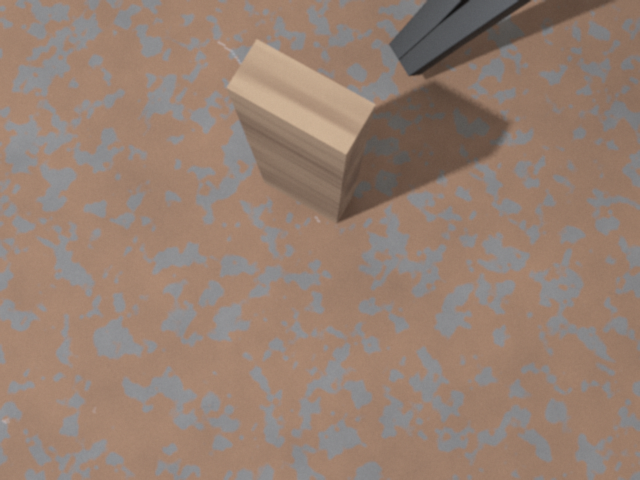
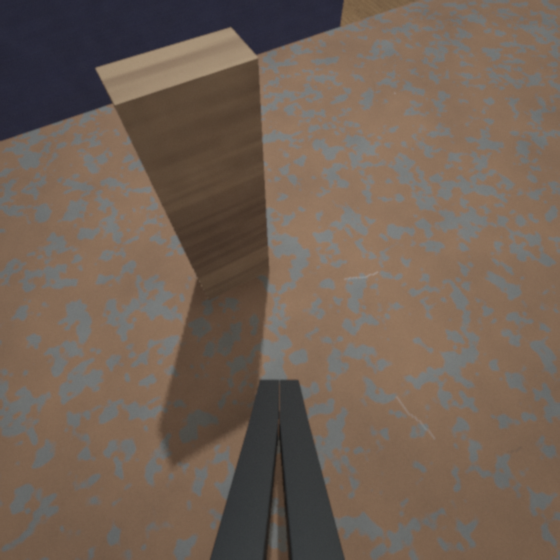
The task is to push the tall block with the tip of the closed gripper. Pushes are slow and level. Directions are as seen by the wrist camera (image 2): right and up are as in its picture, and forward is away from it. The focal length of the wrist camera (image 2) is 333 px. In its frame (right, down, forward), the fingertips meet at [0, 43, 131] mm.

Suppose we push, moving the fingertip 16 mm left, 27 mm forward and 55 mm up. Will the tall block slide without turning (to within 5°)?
No
